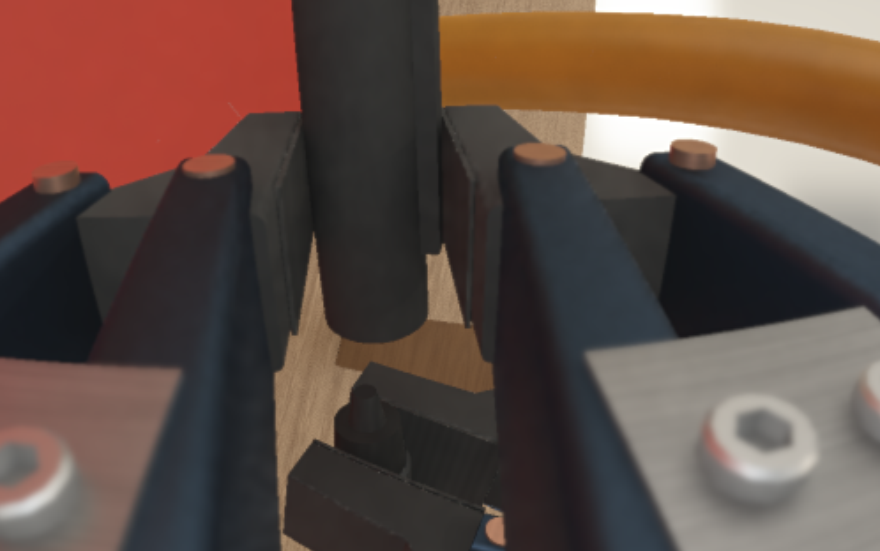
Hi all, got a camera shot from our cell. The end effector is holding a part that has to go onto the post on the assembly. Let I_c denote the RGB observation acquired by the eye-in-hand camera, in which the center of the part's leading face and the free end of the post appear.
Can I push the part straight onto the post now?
Not yet. Move the part 2.4 mm left and 5.4 mm to the near side. Then slide it straight on.
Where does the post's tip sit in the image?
[365, 391]
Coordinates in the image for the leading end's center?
[376, 313]
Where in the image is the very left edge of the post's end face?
[353, 392]
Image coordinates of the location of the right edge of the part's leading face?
[428, 309]
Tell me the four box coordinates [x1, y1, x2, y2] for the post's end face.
[353, 384, 376, 399]
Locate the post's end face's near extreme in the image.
[365, 399]
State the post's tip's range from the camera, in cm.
9.2 cm
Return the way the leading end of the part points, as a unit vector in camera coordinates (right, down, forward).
[0.04, 0.93, 0.36]
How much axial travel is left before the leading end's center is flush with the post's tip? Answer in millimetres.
9.9 mm
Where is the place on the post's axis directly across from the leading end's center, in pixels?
[361, 336]
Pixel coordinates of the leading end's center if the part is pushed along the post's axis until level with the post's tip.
[379, 367]
